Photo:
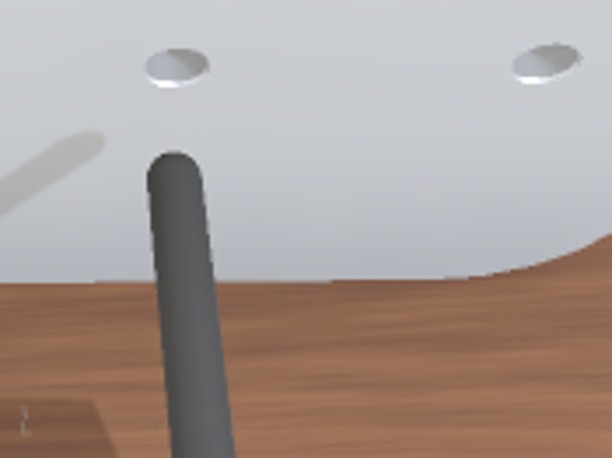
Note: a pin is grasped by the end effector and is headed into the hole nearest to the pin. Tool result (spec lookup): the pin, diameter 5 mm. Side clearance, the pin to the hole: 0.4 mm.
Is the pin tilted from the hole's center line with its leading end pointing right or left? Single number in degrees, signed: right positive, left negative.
-1

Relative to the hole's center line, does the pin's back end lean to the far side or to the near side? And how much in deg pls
4° to the near side

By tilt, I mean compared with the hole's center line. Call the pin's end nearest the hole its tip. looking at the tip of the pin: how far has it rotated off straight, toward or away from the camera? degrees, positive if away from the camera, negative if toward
+4°

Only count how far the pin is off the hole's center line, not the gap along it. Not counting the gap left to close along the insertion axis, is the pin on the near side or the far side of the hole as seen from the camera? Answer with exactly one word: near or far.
far

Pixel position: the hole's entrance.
(175, 68)

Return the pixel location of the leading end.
(172, 157)

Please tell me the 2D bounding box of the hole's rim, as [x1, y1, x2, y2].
[145, 50, 207, 84]

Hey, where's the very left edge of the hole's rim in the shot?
(145, 70)

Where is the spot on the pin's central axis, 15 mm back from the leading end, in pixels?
(187, 304)

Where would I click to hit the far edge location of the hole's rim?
(177, 84)

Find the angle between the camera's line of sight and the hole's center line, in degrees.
56

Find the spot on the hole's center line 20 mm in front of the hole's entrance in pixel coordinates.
(195, 266)

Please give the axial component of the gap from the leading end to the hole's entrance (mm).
7.5
